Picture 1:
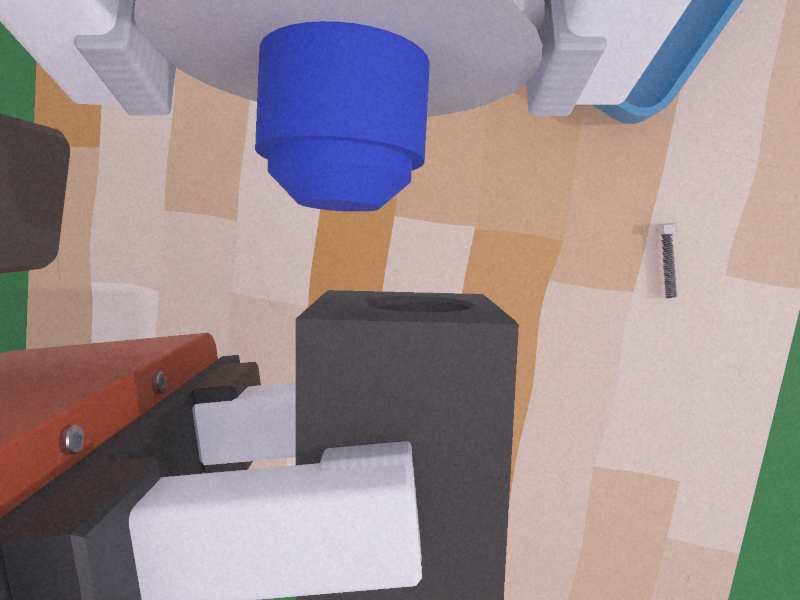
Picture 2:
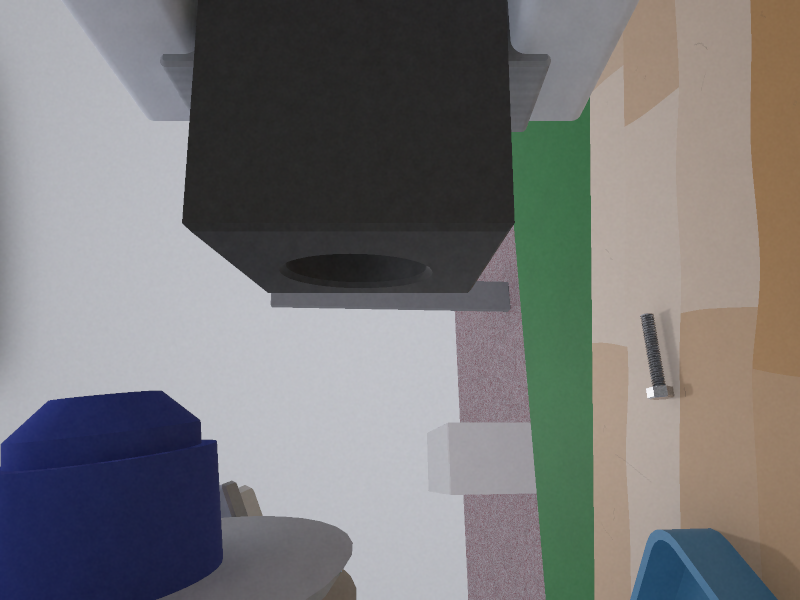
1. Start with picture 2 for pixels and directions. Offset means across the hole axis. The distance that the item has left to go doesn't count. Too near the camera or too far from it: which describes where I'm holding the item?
Too near the camera.
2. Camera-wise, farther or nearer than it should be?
Nearer
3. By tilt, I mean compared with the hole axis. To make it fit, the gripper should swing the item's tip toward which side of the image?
Right
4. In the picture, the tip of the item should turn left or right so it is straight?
right
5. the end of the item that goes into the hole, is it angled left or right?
left
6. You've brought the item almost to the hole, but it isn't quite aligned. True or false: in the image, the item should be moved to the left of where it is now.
False
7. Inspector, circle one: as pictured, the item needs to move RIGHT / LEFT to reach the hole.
Right
